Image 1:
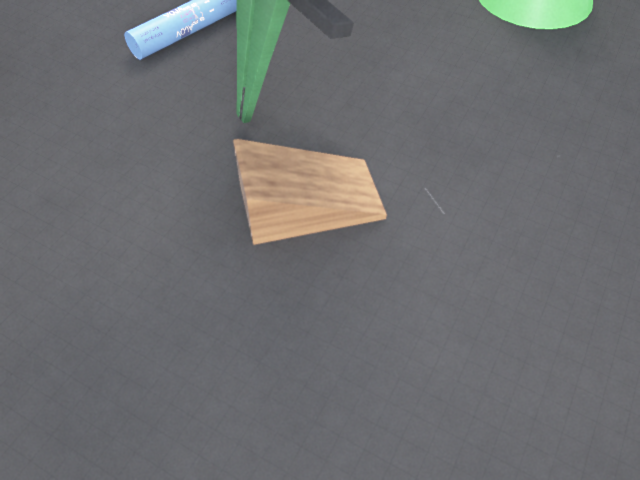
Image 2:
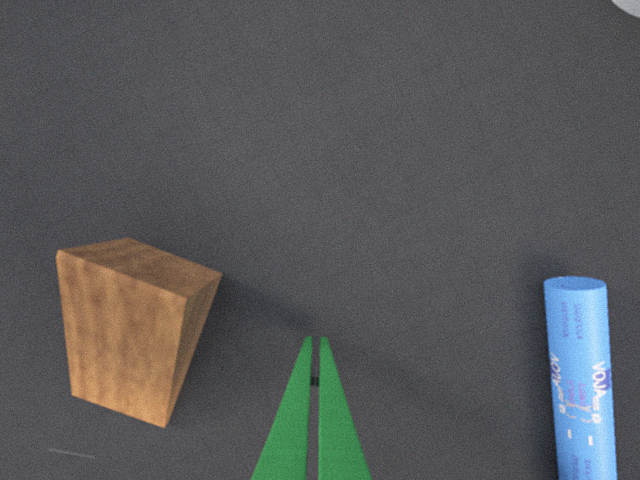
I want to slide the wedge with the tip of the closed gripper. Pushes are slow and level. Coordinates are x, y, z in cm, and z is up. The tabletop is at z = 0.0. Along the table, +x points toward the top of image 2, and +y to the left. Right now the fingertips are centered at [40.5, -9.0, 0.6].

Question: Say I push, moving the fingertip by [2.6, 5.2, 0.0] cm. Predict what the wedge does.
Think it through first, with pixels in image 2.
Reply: The push goes from [316, 340] to [160, 265].
In image 2, it goes mostly left.
The center of mass is at [139, 323]. Projected to the push's height, it's at [147, 318].
The push's line passes above the center of mass.
Pushing left, above the center of mass, turns it counterclockwise.
Answer: It slides, and turns counterclockwise by about 30° (seen from above).
